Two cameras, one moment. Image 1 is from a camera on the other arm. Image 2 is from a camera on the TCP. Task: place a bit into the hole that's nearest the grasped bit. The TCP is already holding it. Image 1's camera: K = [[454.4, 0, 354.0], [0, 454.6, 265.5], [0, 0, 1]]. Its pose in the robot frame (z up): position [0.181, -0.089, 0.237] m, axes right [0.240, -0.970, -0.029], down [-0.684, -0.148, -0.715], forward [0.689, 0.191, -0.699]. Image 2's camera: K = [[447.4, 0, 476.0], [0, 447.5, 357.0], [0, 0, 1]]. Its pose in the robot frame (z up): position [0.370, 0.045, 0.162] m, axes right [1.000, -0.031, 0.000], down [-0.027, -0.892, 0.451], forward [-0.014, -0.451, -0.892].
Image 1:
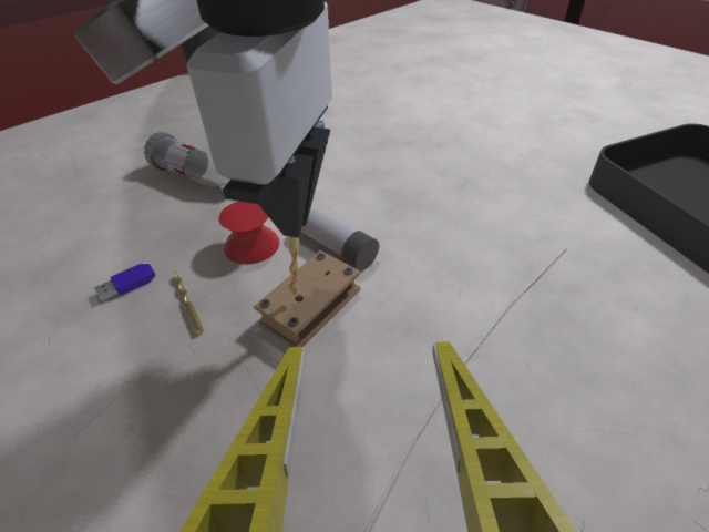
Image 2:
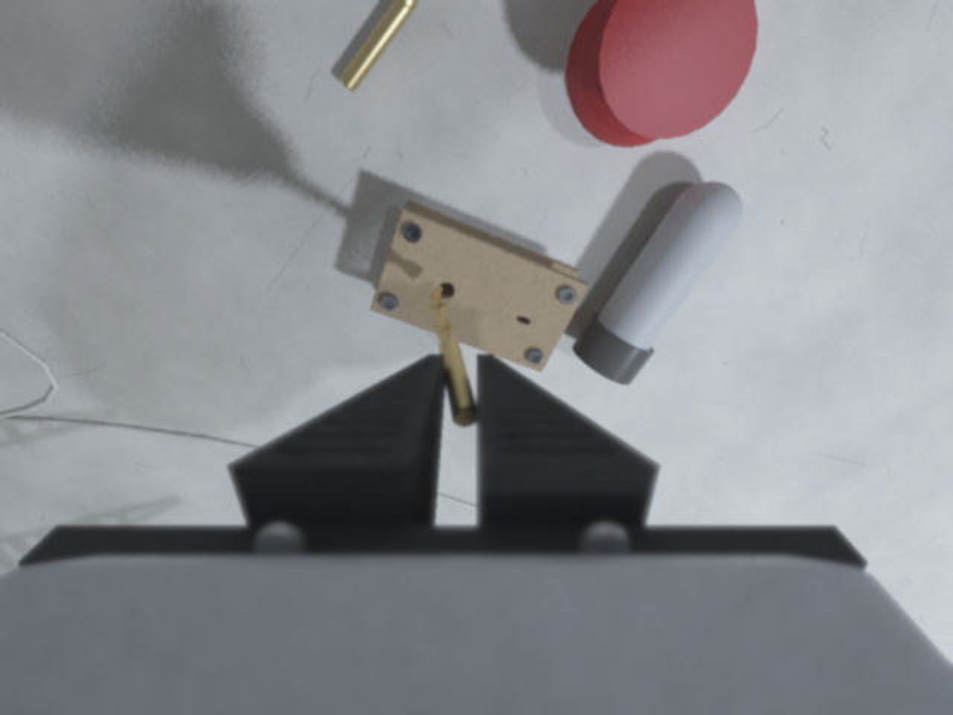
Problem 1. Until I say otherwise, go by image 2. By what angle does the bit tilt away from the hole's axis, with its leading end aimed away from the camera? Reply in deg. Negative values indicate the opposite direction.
-2

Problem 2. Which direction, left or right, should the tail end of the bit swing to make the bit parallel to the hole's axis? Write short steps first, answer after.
Leading end at [435, 292]
50 mm back along its center line: [457, 382]
If it were straight, that would be at [417, 368]
The difference has a component of 42.9 px right
At about 4.62 px/mm, that's 42.9 / 4.62 = 9.3 mm
Its tail end leans asin(9.3 / 50) = 11° that way, so its leading end points left
Answer: Left

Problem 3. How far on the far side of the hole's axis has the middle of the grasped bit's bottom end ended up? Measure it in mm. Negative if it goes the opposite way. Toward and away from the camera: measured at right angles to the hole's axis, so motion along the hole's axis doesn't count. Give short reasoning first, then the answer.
Image 2: leading end at [435, 292], hole at [446, 290]
Image 1: leading end at [293, 292], hole at [299, 298]
Let g be the gap along the axis, d the offset away from image 2's camera, and s the offset to the right in image 2
s ≈ -3.1 mm
In image 2 it looks 1.3 mm out along the axis: 0.32 g + 0.95 d + 0.03 s = 1.3
In image 1 it looks 4.5 mm out along the axis: 0.67 g - 0.49 d + 0.55 s = 4.5
Solving: g = 8.3 mm, d = -1.3 mm
Answer: -1.3

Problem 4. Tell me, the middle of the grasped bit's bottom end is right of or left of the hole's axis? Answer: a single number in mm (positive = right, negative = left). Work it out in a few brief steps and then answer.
Leading end at [435, 292], hole at [446, 290]
Gap along the axis ≈ 8.3 mm
Pushed straight in, it lands at [437, 284]
Its miss has a component of 9.4 px left
Scale that way ≈ 3.04 px/mm
Offset = 9.4 / 3.04 = 3.1 mm
Answer: -3.1
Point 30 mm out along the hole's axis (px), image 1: [293, 265]
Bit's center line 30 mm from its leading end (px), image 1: [293, 252]
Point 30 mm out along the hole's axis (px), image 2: [439, 325]
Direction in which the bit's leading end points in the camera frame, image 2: [-0.17, -0.52, 0.84]
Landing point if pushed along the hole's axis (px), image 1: [294, 301]

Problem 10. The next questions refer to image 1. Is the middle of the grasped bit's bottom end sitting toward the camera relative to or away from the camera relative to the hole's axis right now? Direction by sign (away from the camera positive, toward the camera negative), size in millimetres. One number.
-1.4
